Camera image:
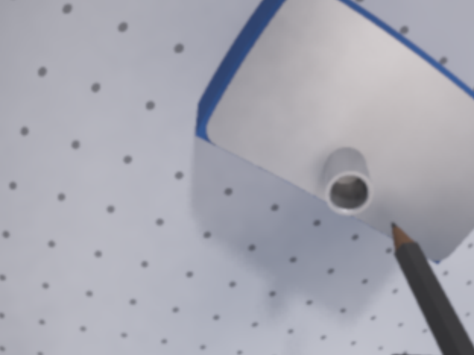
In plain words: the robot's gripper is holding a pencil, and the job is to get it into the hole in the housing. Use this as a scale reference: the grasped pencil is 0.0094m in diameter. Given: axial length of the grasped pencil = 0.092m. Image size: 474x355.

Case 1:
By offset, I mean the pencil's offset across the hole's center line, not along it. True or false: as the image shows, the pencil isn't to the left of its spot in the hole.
True
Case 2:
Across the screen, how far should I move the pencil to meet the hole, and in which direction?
11.2 mm to the left
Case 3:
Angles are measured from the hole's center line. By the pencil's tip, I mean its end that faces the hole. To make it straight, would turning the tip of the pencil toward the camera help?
No
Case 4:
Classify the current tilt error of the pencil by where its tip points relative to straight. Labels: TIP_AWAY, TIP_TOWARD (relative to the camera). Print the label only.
TIP_TOWARD
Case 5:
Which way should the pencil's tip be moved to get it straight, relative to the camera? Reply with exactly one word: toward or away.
away
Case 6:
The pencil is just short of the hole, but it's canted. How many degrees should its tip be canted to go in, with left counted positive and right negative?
-7°
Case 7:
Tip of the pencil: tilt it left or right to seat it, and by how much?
Right by 7°
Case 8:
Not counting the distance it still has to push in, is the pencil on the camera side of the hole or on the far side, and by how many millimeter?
On the far side, 14.4 mm.
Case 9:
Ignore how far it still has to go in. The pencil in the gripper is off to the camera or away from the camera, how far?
Away from the camera, 14.4 mm.
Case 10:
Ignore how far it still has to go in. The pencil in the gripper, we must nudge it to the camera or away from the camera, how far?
To the camera, 14.4 mm.
